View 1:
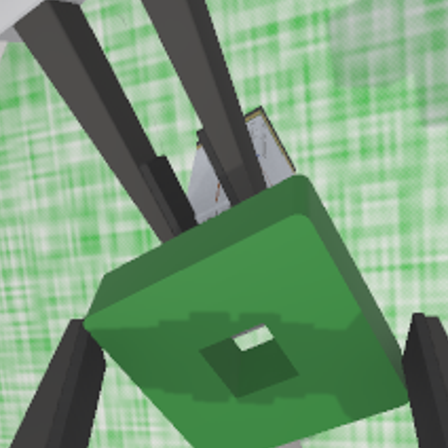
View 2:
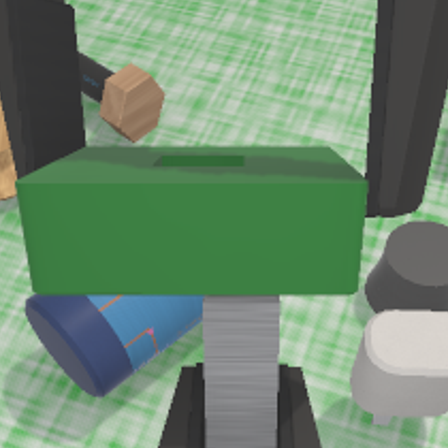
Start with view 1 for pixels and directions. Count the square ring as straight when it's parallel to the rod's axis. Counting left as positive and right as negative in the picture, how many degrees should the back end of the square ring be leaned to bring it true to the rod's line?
-1.9°
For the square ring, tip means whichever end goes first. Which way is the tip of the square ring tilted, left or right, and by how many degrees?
Right, 1.9 degrees
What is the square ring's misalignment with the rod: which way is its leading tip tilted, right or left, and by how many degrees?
Right, 1.9 degrees
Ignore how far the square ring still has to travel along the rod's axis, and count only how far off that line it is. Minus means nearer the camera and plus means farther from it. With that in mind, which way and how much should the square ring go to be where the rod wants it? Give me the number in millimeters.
+5.0 mm
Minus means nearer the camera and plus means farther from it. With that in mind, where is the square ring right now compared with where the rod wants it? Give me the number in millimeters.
-5.0 mm
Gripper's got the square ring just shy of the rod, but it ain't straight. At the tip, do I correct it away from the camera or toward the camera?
Toward
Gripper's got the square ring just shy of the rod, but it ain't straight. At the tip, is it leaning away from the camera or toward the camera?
Away
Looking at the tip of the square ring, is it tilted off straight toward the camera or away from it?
Away
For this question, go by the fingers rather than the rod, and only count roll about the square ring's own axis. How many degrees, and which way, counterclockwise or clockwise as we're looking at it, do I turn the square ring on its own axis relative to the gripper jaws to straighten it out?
29.3 degrees clockwise
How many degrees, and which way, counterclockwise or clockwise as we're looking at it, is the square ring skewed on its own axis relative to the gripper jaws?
29.3 degrees counterclockwise
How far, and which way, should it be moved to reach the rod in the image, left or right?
4.0 mm left
